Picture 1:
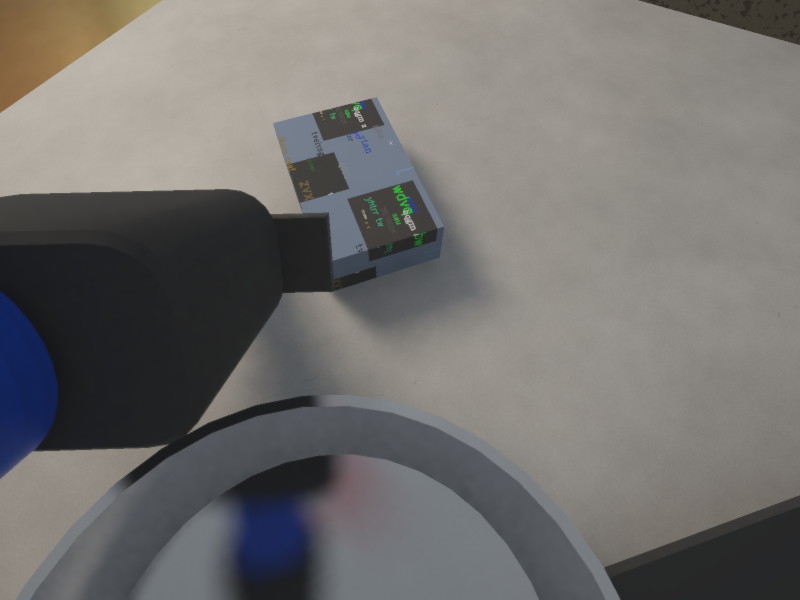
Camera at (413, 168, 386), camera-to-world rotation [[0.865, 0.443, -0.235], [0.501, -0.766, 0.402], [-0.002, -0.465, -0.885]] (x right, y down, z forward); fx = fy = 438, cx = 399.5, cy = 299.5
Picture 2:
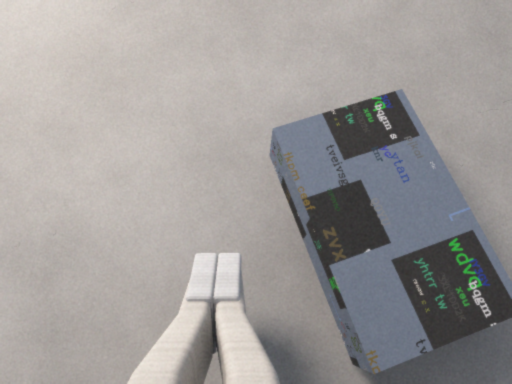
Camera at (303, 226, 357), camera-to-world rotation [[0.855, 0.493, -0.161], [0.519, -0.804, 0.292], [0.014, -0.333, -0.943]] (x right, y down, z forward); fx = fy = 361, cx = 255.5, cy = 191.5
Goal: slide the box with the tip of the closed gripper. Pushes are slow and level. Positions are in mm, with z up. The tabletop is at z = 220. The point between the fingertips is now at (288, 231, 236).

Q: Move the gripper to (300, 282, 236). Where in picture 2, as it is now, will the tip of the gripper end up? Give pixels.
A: (323, 174)

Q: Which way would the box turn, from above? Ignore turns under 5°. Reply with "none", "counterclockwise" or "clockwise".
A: clockwise
